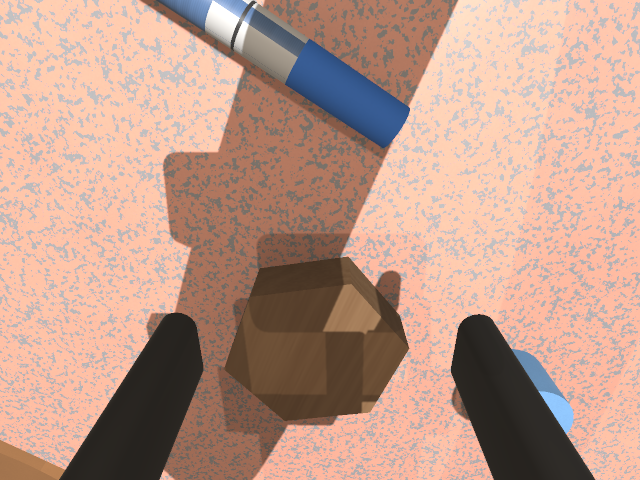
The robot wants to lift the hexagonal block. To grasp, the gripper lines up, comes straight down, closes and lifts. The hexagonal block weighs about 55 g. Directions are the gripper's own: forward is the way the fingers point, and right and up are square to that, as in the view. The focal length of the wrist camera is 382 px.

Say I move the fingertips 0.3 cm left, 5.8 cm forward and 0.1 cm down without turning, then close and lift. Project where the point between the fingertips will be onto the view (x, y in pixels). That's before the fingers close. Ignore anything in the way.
[319, 251]

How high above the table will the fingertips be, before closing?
0.7 cm

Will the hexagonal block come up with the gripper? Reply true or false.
false

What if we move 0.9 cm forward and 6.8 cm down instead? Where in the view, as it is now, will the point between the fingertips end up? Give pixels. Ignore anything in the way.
[326, 474]

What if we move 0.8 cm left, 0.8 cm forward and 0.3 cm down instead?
[298, 336]

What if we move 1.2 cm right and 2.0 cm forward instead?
[365, 302]

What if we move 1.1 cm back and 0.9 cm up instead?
[326, 346]
